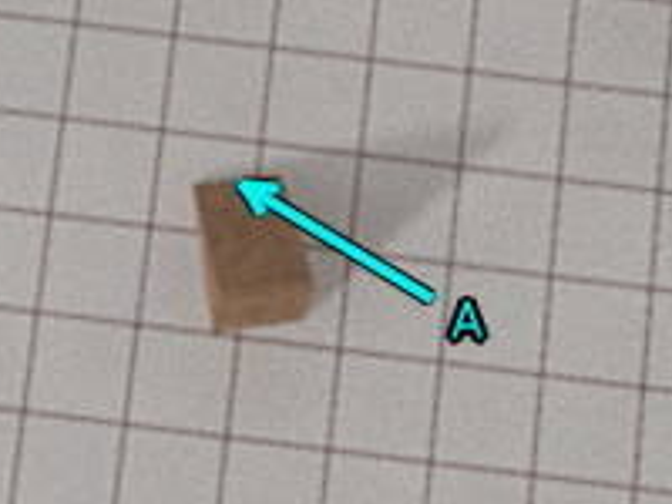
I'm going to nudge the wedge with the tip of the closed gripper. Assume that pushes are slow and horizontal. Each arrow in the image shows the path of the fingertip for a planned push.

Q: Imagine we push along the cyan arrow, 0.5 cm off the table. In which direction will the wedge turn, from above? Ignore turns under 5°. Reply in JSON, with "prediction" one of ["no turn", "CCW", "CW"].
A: {"prediction": "CCW"}
